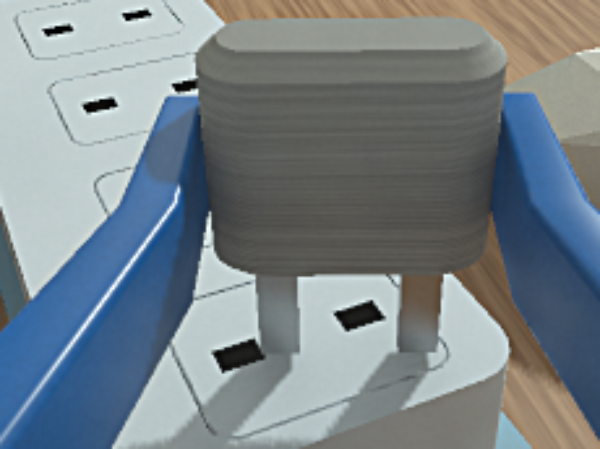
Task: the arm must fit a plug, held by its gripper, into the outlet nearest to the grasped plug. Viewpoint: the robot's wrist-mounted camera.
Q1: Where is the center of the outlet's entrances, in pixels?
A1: [300, 335]
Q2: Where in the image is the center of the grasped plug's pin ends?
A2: [348, 346]
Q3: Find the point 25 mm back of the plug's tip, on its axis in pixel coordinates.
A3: [349, 222]
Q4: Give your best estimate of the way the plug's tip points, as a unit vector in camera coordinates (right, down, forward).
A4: [0.02, 0.81, 0.59]
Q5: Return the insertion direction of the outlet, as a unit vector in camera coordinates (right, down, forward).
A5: [0.02, 0.81, 0.59]
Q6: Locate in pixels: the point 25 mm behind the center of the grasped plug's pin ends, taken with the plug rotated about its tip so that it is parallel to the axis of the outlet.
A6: [349, 222]
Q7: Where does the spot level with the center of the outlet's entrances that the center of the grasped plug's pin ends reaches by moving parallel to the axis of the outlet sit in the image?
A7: [348, 352]
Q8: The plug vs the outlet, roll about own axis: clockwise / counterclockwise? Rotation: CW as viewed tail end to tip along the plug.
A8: Clockwise
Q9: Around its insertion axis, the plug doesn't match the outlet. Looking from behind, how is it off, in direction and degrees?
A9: Clockwise by 25°
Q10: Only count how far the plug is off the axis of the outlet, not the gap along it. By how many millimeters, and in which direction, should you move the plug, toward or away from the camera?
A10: 4.2 mm away from the camera
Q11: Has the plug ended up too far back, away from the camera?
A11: No
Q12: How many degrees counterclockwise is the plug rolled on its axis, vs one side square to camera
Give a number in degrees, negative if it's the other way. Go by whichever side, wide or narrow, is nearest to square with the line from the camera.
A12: 1
